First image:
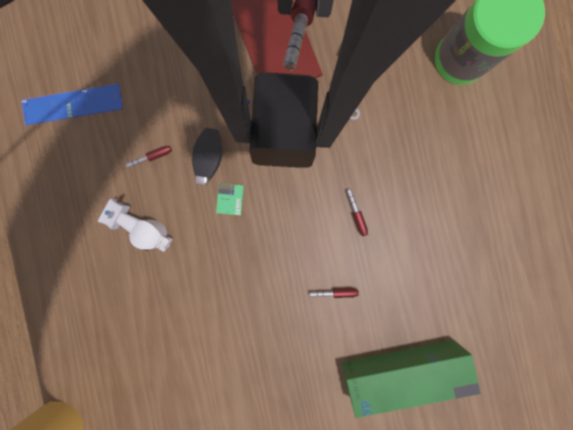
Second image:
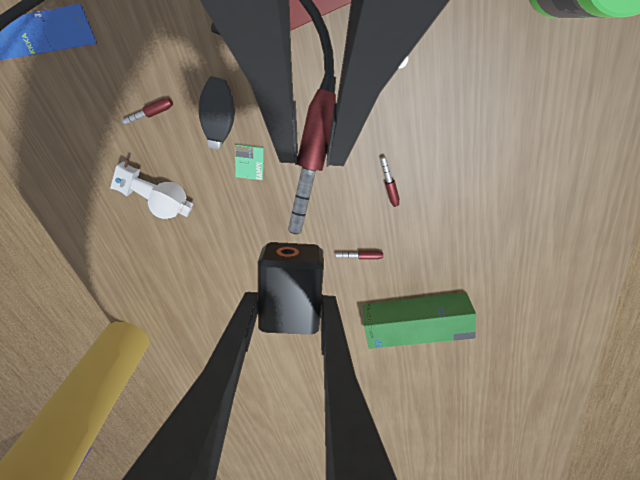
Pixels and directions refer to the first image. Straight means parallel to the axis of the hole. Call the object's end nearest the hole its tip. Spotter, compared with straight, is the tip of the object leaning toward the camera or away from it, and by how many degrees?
Toward the camera, 4°
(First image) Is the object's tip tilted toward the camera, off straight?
Yes.
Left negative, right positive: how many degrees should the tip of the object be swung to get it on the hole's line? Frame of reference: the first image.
10°
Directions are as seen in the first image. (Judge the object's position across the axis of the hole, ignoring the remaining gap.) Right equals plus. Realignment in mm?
-2.7 mm
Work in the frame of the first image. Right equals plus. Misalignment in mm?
2.7 mm
